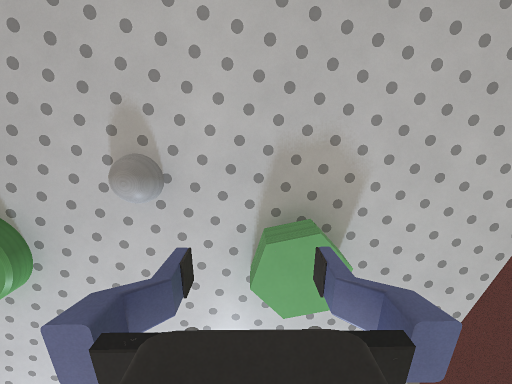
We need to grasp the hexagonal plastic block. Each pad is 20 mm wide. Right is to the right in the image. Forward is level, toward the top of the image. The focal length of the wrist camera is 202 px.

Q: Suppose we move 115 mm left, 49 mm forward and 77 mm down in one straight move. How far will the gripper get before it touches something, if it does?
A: About 144 mm

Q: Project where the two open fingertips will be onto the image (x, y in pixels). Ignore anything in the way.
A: (77, 159) and (157, 159)

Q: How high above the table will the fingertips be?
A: -1 mm

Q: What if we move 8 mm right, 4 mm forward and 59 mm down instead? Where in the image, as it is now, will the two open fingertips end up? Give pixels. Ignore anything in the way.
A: (223, 216) and (303, 215)

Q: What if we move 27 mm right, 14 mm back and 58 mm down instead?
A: (246, 236) and (324, 236)

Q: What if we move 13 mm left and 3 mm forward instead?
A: (169, 259) and (291, 259)

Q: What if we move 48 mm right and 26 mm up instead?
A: (286, 300) and (440, 298)

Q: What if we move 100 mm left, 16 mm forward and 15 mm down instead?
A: (29, 227) and (143, 226)

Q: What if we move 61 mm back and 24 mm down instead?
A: (209, 314) and (298, 313)

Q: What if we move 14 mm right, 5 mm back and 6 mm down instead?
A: (219, 265) and (333, 264)

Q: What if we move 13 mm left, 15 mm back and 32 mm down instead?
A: (189, 255) and (282, 255)
